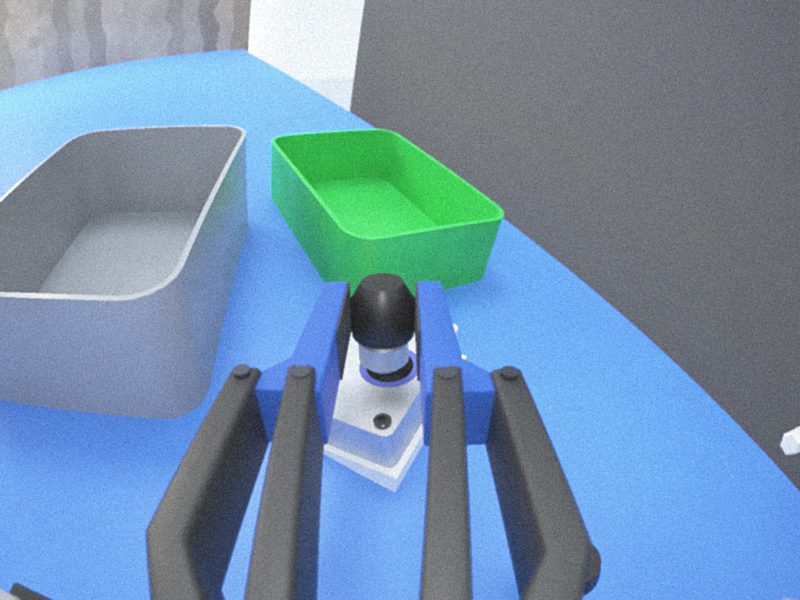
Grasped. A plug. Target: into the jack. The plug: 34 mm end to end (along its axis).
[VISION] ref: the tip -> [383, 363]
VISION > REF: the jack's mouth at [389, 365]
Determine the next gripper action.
Tilt the plug's tail end 4° to the left and 6° toward the viewer, pivoting on its tip. Move the plug 2.1 mm to the right and 7.2 mm away from the viewer. Then guide it straight in.
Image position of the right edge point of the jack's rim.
[413, 363]
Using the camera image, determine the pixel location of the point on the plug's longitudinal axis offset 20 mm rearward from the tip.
[382, 317]
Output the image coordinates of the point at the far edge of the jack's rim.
[387, 350]
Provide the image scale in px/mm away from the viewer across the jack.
1.7
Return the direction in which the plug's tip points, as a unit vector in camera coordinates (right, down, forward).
[0.00, 0.88, 0.47]
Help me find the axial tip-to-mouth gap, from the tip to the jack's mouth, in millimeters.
8.1
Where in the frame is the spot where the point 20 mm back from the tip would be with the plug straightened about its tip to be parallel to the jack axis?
[379, 320]
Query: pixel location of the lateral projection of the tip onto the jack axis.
[388, 350]
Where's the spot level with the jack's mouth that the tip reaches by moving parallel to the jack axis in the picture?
[385, 378]
